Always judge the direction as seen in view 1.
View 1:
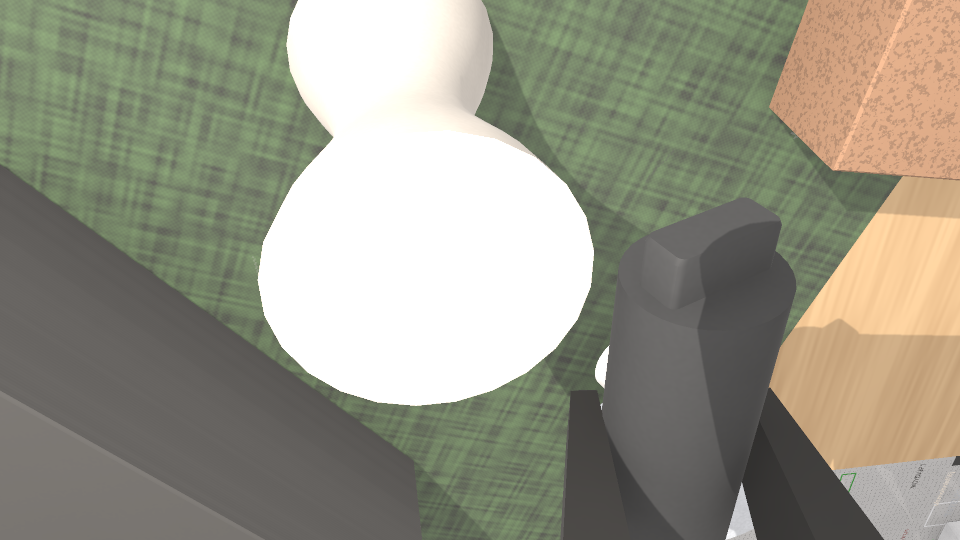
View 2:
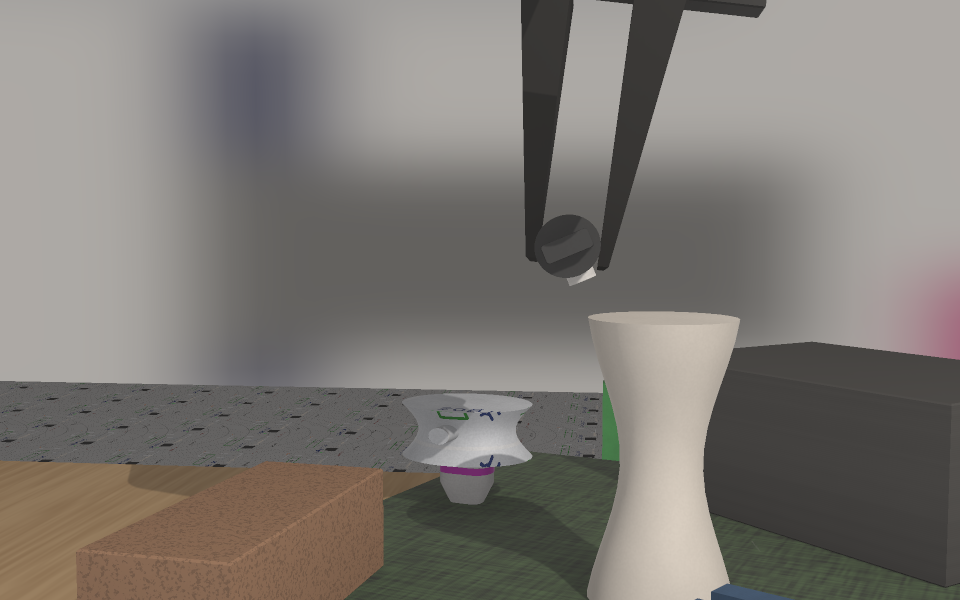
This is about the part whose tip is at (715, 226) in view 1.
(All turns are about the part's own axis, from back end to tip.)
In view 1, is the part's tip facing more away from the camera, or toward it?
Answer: toward
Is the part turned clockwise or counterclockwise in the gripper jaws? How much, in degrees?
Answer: counterclockwise, 30°
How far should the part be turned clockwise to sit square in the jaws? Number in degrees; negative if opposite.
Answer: 30
